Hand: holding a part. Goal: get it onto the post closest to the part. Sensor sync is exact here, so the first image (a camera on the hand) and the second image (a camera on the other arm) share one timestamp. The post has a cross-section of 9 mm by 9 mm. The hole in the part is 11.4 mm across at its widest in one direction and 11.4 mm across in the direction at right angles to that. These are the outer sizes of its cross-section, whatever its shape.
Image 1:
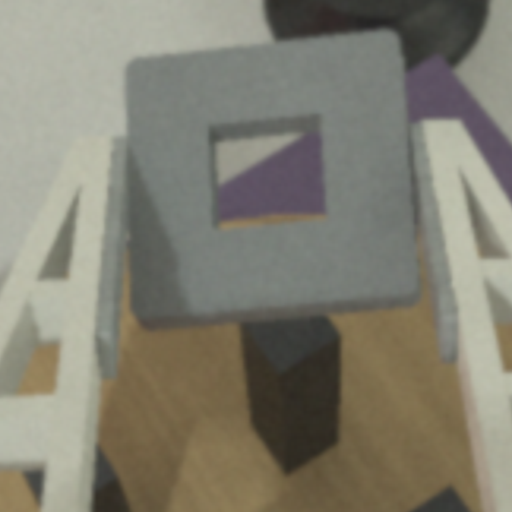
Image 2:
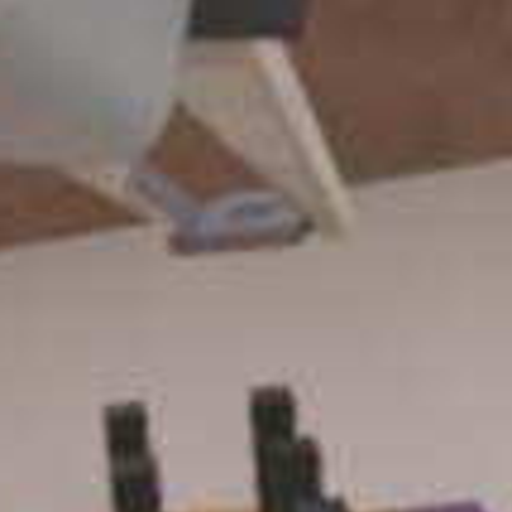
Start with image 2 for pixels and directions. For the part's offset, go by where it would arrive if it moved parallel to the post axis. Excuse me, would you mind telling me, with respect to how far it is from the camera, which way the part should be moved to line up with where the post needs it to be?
Nearer the camera
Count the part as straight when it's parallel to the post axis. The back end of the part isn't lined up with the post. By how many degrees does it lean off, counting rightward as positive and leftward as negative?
-8°
